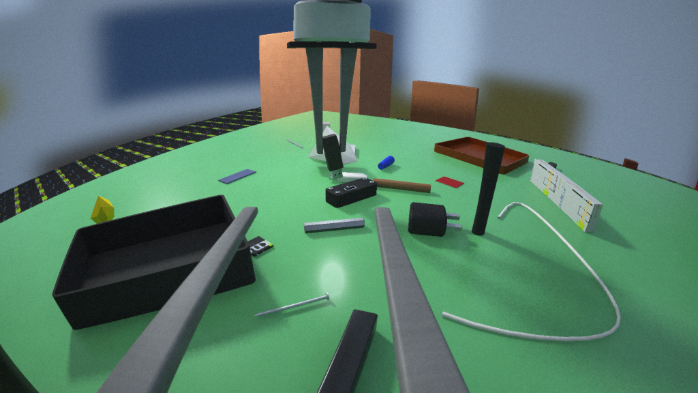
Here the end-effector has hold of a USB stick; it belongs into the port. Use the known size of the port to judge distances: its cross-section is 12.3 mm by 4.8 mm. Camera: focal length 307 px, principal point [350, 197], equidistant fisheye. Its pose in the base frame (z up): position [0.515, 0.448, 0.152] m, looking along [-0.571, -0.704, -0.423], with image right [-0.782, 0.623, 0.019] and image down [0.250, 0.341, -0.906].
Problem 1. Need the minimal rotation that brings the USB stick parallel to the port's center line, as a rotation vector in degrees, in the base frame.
[-5, -10, 0]
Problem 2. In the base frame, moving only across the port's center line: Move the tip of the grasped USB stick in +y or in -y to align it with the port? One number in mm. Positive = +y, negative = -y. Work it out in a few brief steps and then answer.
Move right ≈ 14.3 mm, along [-0.79, 0.61, 0.00]
Move away from the camera ≈ -9.5 mm, along [-0.61, -0.79, 0.00]
y: 14.3 × 0.61 + -9.5 × -0.79 = 16.2 mm
=> 16.2
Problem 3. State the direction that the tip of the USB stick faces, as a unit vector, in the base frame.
[-0.18, 0.09, -0.98]
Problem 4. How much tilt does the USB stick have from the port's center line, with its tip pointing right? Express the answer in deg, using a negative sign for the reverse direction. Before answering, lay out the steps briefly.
Tip at [337, 178]
50 mm back along its center line: [329, 136]
If it were straight, that would be at [338, 135]
The difference has a component of 9.0 px left
At about 0.92 px/mm, that's 9.0 / 0.92 = 9.8 mm
Its rear end leans asin(9.8 / 50) = 11° that way, so its tip points right
=> 11
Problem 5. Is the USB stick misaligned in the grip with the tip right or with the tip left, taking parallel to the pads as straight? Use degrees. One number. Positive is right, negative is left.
11
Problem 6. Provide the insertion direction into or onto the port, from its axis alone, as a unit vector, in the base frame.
[0.00, 0.00, -1.00]
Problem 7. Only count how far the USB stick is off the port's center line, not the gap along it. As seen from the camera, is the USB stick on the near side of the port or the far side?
far
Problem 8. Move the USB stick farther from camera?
No
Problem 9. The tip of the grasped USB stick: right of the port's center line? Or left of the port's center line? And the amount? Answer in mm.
left, 14.3 mm
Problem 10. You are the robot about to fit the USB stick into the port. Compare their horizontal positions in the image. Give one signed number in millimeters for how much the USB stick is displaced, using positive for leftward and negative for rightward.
+14.3 mm
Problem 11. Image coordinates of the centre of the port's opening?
[350, 188]
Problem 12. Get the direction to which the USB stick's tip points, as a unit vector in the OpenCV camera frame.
[0.18, 0.88, 0.45]
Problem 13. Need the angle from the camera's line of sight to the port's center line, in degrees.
67 degrees
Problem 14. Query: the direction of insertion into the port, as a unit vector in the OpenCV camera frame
[-0.02, 0.91, 0.42]
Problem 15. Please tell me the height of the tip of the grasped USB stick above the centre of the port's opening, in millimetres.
8.3 mm
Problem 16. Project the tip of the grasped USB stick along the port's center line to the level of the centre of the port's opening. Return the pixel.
[337, 184]
